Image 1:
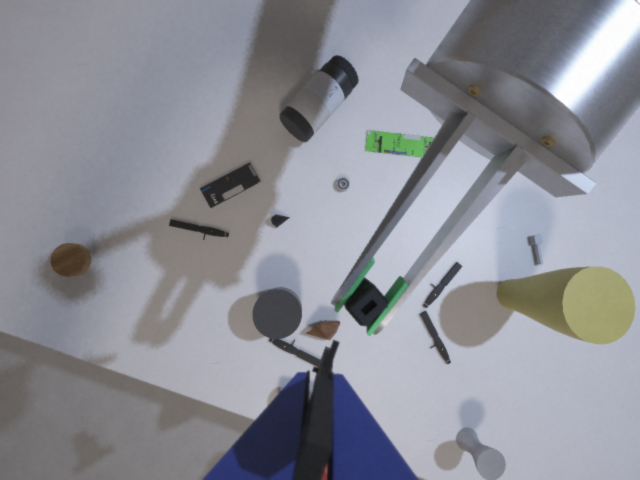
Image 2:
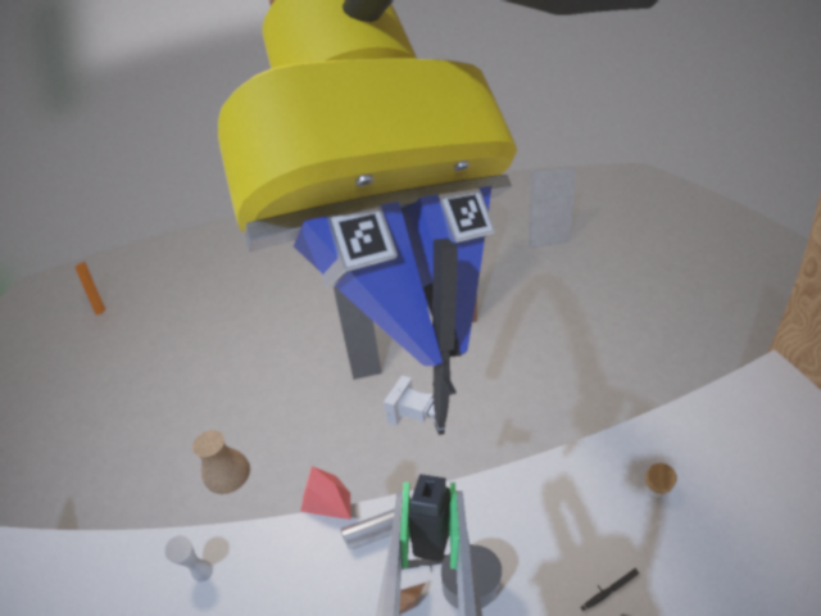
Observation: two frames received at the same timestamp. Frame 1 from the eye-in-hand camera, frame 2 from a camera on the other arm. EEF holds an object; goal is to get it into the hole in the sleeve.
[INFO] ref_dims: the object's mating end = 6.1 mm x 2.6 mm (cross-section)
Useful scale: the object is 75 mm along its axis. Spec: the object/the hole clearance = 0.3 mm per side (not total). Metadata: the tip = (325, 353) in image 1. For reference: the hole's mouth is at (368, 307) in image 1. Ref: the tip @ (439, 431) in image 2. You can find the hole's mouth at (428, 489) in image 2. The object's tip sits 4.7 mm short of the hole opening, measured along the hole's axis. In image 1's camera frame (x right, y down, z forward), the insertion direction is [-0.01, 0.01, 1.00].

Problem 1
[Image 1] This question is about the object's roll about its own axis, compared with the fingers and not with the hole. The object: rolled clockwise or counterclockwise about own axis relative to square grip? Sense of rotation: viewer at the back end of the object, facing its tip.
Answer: clockwise
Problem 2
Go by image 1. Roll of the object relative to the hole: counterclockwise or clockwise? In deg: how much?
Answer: counterclockwise, 29°
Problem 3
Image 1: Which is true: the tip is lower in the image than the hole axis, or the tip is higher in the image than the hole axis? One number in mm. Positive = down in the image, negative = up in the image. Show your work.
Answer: Tip at (325, 353), hole at (368, 307)
Gap along the axis ≈ 4.7 mm
Pushed straight in, it lands at (325, 350)
Its miss has a component of 42.3 px down in the image
Scale that way ≈ 2.42 px/mm
Offset = 42.3 / 2.42 = 17.5 mm
So: 17.5
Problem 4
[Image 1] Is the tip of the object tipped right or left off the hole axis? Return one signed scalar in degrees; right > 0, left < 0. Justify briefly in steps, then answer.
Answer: Tip at (325, 353)
50 mm back along its center line: (318, 408)
If it were straight, that would be at (325, 416)
The difference has a component of 6.8 px left
At about 3.99 px/mm, that's 6.8 / 3.99 = 1.7 mm
Its back end leans asin(1.7 / 50) = 2° that way, so its tip points right
So: 2
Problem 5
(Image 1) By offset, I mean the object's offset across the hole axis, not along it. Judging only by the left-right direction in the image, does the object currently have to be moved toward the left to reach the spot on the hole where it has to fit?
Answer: No
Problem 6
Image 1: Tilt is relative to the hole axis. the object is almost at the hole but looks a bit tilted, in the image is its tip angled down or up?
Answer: its tip is angled down.
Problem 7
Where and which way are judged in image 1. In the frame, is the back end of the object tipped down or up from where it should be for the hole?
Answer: up
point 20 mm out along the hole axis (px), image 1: (376, 317)
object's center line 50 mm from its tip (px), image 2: (443, 317)
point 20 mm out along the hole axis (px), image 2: (426, 451)
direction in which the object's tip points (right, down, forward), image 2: [0.01, 0.88, 0.47]
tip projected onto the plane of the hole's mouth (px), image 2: (439, 439)
